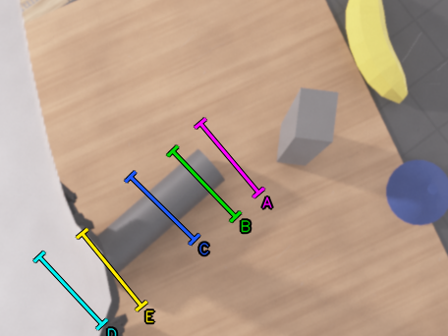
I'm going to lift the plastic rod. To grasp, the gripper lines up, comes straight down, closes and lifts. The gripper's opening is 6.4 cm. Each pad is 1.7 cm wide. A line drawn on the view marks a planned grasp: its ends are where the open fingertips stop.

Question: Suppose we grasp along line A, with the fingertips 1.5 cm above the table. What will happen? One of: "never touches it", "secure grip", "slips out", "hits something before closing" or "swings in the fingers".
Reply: never touches it
